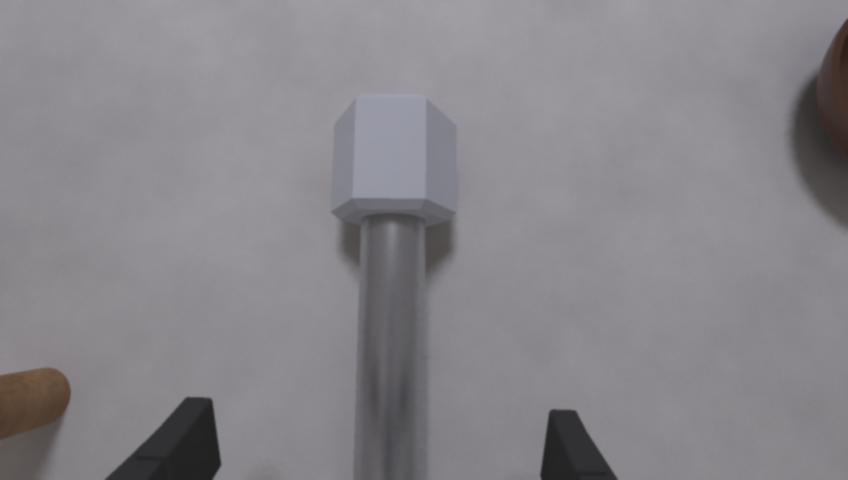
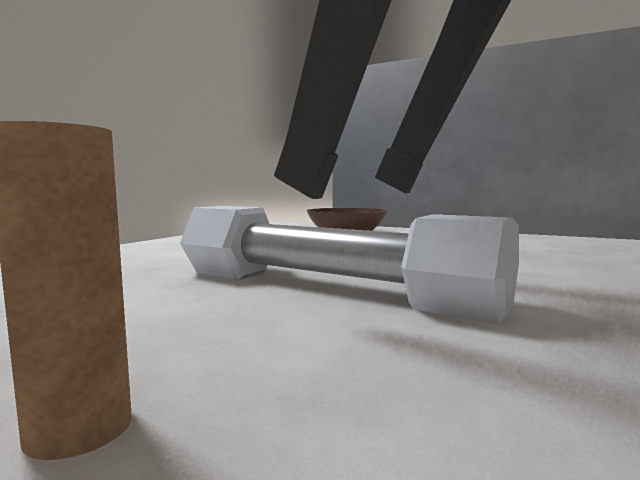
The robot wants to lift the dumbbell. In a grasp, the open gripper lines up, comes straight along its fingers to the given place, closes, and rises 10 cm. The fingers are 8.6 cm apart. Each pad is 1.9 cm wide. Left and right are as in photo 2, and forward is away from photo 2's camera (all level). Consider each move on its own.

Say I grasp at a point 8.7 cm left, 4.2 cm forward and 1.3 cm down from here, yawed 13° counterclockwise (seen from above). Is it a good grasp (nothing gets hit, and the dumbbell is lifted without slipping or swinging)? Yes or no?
No

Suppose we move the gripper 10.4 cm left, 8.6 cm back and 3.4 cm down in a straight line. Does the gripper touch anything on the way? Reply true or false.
true

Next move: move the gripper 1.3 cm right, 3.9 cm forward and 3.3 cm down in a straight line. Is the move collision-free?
No

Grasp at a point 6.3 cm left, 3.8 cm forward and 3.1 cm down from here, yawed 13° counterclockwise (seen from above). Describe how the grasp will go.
It slips out of the fingers as they lift.

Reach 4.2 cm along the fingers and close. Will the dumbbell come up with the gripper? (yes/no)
yes

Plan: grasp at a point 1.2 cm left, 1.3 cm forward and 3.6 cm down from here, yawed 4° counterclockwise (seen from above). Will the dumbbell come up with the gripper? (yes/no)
yes

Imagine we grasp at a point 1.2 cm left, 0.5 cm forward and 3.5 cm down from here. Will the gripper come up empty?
No

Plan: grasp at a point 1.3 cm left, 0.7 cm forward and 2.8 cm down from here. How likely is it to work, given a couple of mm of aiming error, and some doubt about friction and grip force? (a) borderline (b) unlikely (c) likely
a

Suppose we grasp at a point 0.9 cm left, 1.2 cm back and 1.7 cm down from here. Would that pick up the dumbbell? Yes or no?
No
